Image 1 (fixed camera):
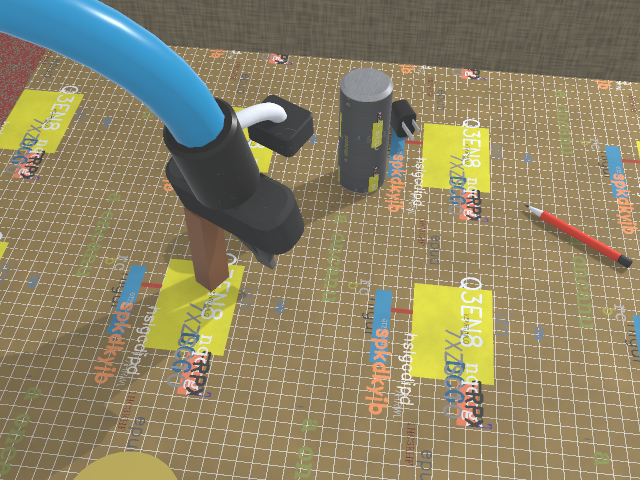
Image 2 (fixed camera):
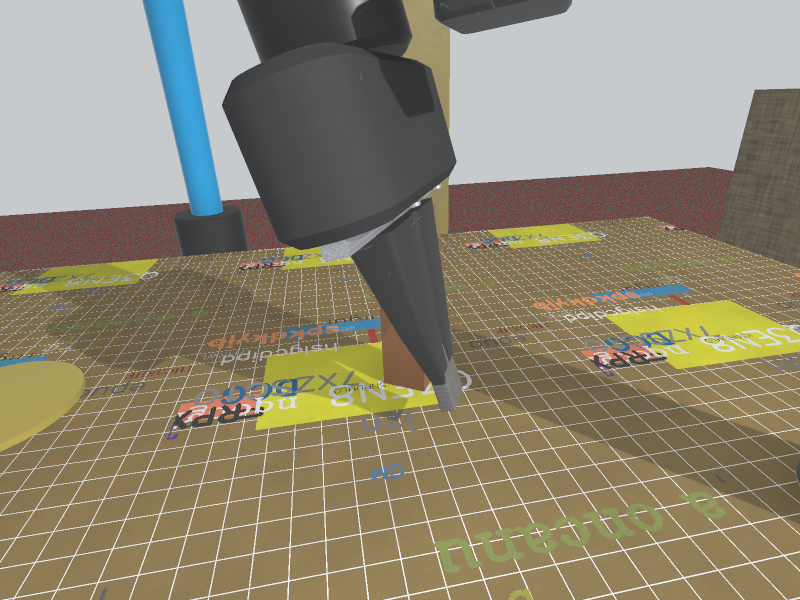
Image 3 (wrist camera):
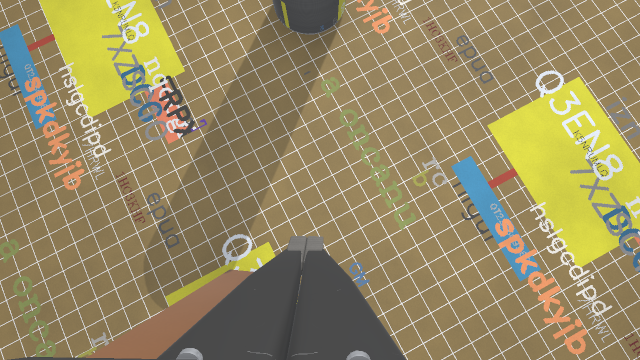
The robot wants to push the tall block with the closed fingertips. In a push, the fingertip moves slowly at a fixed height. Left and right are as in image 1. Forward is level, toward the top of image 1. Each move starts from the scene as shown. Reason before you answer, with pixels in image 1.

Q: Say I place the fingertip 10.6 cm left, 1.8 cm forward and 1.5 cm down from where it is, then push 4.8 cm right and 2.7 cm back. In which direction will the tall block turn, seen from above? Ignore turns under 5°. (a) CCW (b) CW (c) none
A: Center of mass: (207, 244)
Path: (163, 258) to (208, 279)
Looking along the push, its line passes 0.6 cm right of the center of mass.
Pushing on the right turns it counterclockwise.
Answer: a

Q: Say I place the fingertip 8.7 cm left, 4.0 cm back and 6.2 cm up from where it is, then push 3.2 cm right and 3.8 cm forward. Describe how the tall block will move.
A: Center of mass: (207, 244)
Path: (164, 251) to (203, 220)
The push is 8.3 cm up, and the edge of the base is 1.3 cm past the center of mass.
Tipping takes table friction over about 0.2, and most tables have more.
Answer: It starts to tip over.

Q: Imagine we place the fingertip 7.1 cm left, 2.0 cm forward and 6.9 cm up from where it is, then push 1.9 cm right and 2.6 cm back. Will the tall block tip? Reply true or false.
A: Center of mass: (207, 244)
Path: (188, 198) to (205, 218)
The push is 9.0 cm up, and the edge of the base is 1.2 cm past the center of mass.
Tipping takes table friction over about 0.1, and most tables have more.
Answer: true
